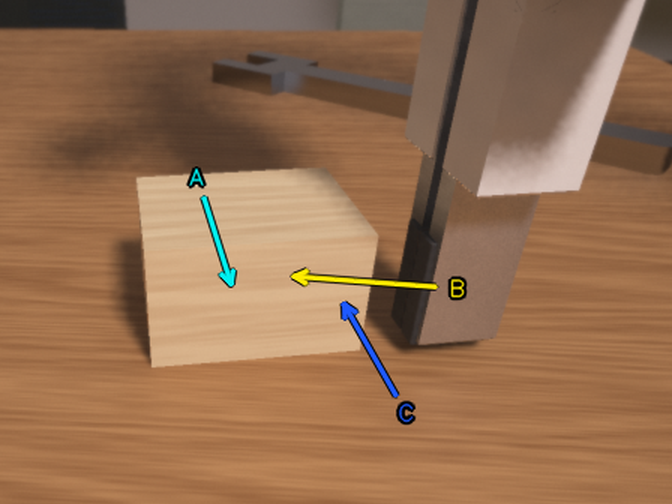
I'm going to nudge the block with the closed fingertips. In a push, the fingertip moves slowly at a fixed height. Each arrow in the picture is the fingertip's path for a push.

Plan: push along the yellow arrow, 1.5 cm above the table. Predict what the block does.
It slides along with almost no turn.
